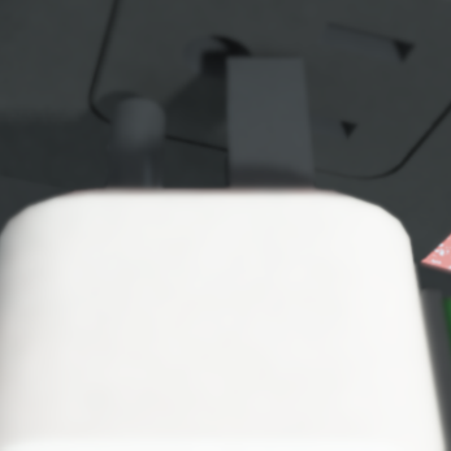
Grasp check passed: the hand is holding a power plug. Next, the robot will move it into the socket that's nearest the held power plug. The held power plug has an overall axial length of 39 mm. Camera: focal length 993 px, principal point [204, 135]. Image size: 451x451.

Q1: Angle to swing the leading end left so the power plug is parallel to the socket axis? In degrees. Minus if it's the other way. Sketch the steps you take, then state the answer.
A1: Leading end at [204, 112]
30 mm back along its center line: [204, 428]
If it were straight, that would be at [163, 450]
The difference has a component of 39.7 px right
At about 14.03 px/mm, that's 39.7 / 14.03 = 2.8 mm
Its back end leans asin(2.8 / 30) = 5° that way, so its leading end points left
=> -5
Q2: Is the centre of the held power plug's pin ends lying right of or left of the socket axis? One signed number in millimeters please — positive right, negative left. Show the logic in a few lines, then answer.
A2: Leading end at [204, 112], socket at [282, 72]
Gap along the axis ≈ 2.0 mm
Pushed straight in, it lands at [206, 94]
Its miss has a component of 73.8 px left
Scale that way ≈ 11.3 px/mm
Offset = 73.8 / 11.3 = 6.5 mm
=> -6.5
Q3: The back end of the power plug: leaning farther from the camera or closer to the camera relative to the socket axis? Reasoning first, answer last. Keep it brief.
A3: If it were straight, the power plug would be seen about 56° from end-on
It's seen about 47° from end-on
Its back end leans 56 - 47 = 9° closer to the camera, so its leading end points farther from the camera
=> closer
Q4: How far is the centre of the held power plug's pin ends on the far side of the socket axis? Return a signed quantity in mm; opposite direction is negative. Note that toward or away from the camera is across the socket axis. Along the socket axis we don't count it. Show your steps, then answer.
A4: Leading end at [204, 112], socket at [282, 72]
Gap along the axis ≈ 2.0 mm
Pushed straight in, it lands at [206, 94]
Its miss has a component of 28.9 px farther from the camera
Scale that way ≈ 6.62 px/mm
Offset = 28.9 / 6.62 = 4.4 mm
=> 4.4
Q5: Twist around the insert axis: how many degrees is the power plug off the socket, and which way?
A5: 15°, counterclockwise
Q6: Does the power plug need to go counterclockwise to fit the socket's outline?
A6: No
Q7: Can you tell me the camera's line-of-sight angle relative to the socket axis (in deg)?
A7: 53
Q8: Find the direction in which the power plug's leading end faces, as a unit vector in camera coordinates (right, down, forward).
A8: [0.00, -0.75, 0.67]
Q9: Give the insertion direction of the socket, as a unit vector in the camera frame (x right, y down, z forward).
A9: [0.10, -0.84, 0.54]
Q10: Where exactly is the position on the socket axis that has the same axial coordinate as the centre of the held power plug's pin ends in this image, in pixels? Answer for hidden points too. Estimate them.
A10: [281, 91]
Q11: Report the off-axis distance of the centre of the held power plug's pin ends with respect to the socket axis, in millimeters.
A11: 7.9
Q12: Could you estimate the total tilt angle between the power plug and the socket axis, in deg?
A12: 11
